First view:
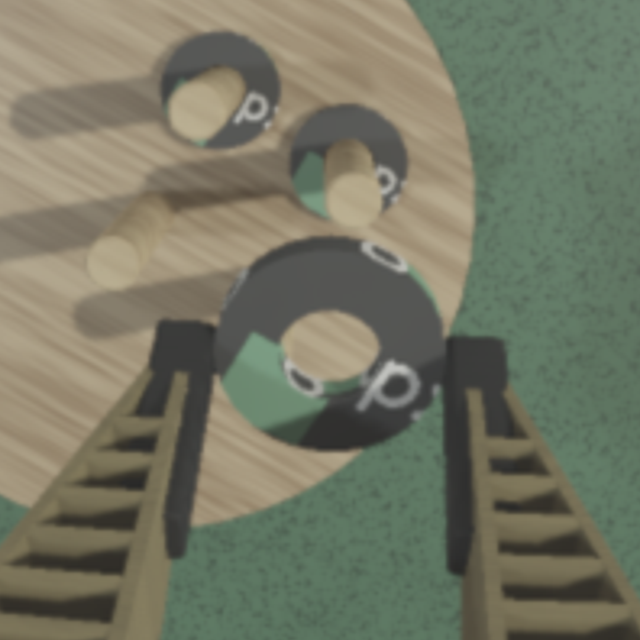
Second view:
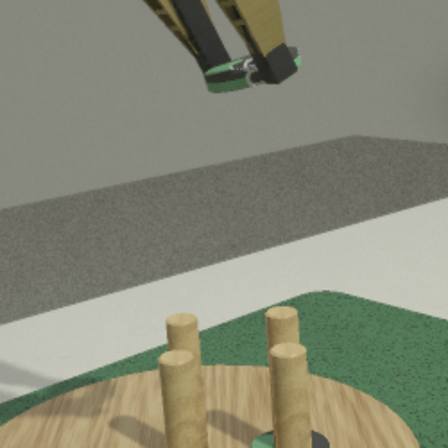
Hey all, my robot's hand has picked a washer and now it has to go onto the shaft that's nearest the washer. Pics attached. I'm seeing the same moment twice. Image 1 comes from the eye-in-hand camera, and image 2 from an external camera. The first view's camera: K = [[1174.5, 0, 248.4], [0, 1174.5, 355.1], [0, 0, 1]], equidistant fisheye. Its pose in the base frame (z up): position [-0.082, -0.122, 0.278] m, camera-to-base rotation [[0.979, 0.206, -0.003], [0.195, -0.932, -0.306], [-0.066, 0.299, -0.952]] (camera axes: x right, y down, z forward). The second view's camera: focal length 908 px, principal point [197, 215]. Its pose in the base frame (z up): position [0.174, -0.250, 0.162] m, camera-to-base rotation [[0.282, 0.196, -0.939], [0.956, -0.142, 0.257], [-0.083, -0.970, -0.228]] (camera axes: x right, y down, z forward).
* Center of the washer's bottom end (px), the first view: [330, 338]
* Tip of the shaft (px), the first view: [353, 201]
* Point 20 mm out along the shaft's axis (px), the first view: [355, 221]
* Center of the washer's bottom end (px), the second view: [254, 77]
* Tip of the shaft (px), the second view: [287, 348]
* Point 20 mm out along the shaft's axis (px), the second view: [283, 286]
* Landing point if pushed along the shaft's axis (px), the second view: [272, 346]
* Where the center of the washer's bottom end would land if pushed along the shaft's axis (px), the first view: [330, 214]

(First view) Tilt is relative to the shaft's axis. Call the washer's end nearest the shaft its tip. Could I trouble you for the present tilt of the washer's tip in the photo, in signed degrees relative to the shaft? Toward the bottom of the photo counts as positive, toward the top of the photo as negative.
-12.4°

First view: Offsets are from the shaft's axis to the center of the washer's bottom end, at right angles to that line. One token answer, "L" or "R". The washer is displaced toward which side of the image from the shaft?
L

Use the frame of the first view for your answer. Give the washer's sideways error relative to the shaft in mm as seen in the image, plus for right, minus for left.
-4.4 mm

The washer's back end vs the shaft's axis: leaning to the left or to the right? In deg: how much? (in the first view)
Left, 1.7°

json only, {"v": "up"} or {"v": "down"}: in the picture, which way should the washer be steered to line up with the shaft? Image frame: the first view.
{"v": "up"}

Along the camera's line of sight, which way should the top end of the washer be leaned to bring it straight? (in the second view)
Away from the camera

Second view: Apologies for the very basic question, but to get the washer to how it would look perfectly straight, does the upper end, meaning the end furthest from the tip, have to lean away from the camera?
Yes

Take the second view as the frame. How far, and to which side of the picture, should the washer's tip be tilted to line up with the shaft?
11.5° to the left

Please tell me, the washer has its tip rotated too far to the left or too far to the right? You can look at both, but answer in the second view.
Too far to the right.
